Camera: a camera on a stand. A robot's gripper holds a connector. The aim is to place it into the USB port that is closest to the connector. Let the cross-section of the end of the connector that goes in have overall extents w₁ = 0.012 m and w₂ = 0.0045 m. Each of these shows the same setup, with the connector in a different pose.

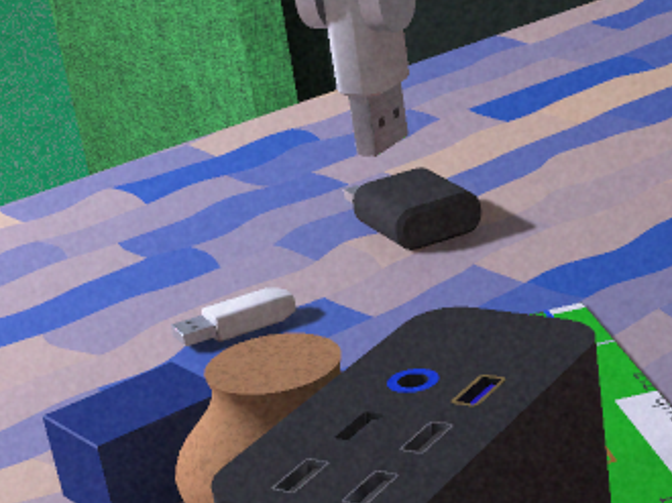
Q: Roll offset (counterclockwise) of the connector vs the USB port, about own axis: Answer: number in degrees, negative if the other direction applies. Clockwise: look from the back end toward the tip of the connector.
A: 0
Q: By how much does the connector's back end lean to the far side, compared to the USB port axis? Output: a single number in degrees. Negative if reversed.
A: 0
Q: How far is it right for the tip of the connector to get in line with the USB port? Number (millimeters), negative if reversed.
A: 0.0
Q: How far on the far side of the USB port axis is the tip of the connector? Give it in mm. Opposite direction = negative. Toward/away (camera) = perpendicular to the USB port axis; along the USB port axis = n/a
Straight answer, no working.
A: 0.0
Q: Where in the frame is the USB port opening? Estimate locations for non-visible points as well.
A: [426, 437]
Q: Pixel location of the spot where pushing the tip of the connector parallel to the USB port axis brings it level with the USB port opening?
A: [426, 437]
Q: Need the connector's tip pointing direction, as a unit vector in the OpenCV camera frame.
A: [0.10, 0.87, 0.49]

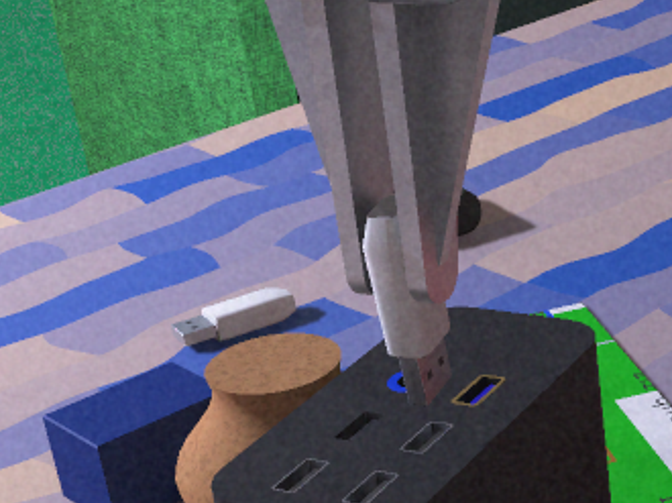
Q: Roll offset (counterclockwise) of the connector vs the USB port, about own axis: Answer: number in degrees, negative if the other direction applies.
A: 4
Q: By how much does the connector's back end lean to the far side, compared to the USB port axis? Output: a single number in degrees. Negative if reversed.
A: -5
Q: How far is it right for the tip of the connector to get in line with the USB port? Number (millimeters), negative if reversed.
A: -2.3
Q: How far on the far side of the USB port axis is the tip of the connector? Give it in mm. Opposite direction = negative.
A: 3.5
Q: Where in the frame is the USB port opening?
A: [426, 437]
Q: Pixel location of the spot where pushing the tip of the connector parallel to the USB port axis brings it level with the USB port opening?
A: [436, 427]
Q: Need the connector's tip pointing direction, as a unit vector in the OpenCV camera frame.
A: [0.15, 0.81, 0.56]

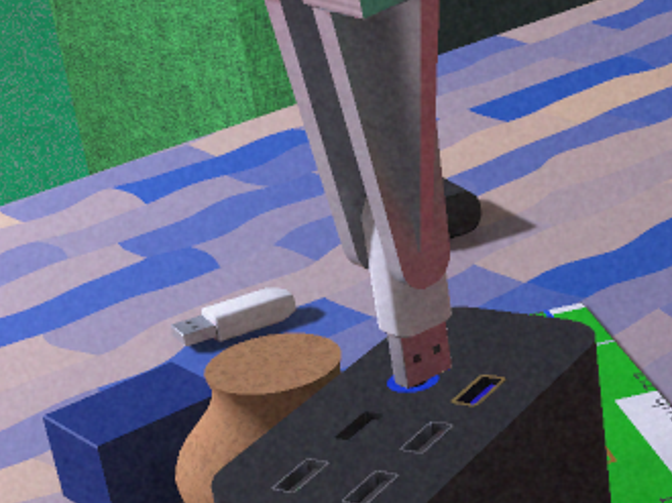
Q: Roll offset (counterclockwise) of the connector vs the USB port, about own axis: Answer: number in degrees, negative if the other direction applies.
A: -19
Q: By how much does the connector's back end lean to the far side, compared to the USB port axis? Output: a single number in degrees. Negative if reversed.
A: 0
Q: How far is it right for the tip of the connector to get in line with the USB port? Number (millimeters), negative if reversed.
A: -1.2
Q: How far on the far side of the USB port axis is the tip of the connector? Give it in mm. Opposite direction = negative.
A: 1.7
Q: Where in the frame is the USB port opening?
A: [426, 437]
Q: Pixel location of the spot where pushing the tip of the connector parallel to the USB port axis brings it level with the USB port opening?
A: [432, 432]
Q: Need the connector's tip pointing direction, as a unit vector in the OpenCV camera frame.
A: [0.10, 0.87, 0.49]

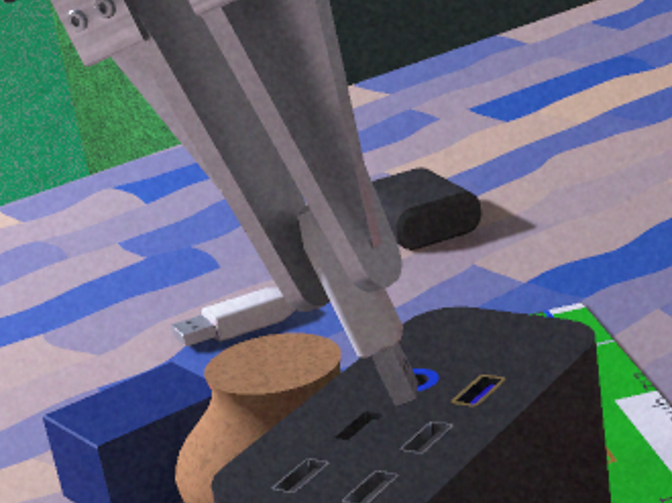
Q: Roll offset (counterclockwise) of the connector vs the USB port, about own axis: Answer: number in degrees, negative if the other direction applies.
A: 32
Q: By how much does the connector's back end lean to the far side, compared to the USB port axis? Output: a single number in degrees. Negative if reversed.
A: 12
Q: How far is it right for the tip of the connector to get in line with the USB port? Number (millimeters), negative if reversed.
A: 2.6
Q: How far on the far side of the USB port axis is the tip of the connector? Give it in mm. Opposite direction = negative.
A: -4.3
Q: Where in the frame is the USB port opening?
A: [426, 437]
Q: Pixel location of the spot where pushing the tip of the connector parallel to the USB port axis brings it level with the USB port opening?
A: [415, 448]
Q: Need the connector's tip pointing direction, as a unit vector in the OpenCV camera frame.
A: [0.41, 0.86, 0.31]

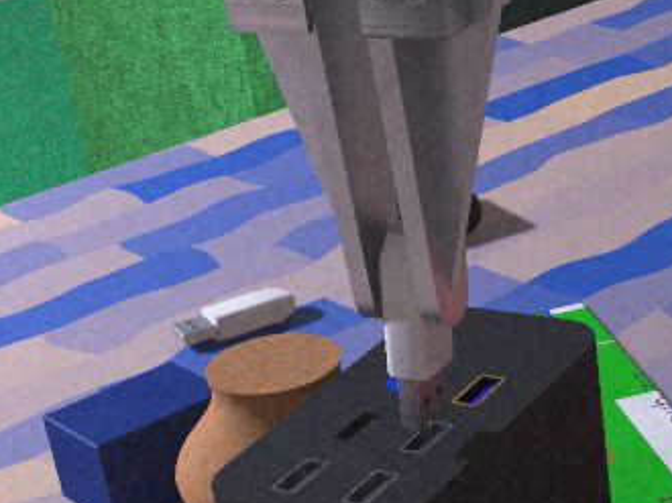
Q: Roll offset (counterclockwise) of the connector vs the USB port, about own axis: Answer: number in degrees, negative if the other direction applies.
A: 2
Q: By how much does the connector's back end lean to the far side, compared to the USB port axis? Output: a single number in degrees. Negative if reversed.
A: -2
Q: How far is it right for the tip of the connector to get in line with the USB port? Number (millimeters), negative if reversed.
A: -0.3
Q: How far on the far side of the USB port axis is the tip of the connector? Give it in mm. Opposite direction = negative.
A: -1.8
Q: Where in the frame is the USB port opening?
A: [426, 437]
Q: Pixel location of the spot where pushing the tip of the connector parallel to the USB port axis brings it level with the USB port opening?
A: [428, 440]
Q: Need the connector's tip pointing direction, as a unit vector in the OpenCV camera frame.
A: [0.03, 0.86, 0.51]

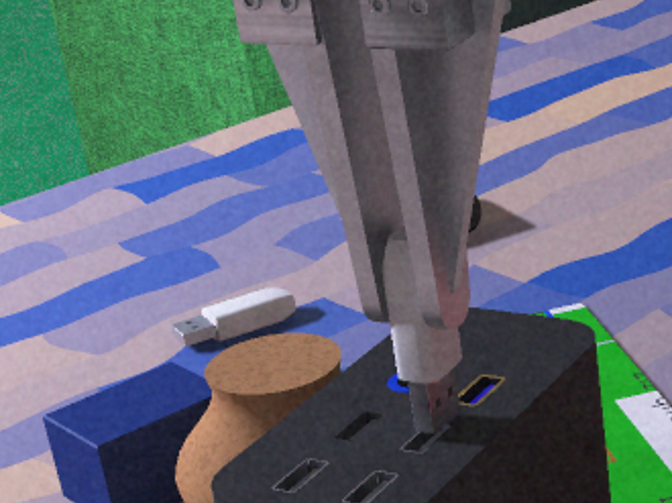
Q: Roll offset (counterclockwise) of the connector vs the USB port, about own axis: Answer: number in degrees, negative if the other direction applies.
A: 2
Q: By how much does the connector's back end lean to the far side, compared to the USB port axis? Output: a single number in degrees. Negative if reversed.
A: 0
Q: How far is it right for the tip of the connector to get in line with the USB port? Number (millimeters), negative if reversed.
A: -2.9
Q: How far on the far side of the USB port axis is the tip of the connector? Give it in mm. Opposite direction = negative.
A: 3.6
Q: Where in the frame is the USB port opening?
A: [426, 437]
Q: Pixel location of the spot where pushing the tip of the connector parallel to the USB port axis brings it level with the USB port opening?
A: [439, 427]
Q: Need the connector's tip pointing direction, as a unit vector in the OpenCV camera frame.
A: [0.10, 0.87, 0.49]

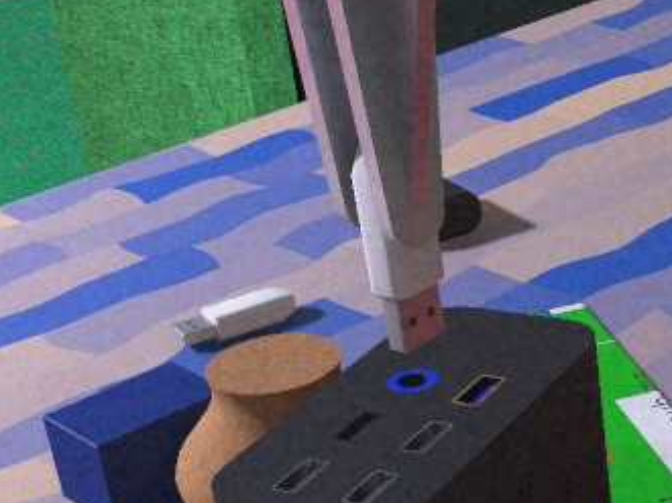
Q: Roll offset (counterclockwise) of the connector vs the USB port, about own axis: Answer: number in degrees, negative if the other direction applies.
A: -11
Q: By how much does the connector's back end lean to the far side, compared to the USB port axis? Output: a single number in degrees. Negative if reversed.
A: 1
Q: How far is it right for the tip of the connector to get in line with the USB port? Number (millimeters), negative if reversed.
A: -1.1
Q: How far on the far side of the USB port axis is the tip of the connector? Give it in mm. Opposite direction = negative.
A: -4.0
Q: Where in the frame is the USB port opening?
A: [426, 437]
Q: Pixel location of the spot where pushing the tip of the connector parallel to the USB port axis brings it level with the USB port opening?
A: [433, 445]
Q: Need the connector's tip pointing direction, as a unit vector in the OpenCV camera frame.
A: [0.12, 0.87, 0.48]
